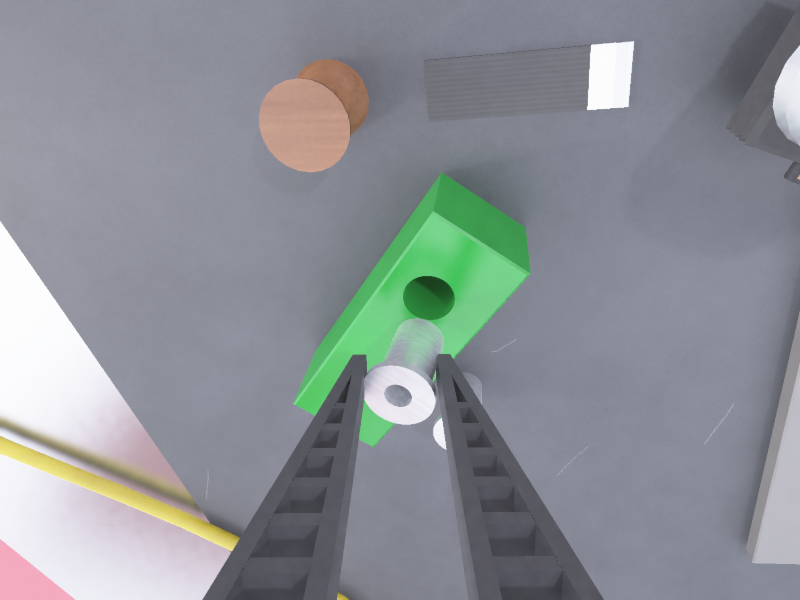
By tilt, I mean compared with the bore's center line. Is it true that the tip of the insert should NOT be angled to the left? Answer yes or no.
no

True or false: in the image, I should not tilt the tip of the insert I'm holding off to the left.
False

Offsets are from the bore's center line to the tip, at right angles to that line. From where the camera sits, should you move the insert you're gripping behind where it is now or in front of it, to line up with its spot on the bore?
In front
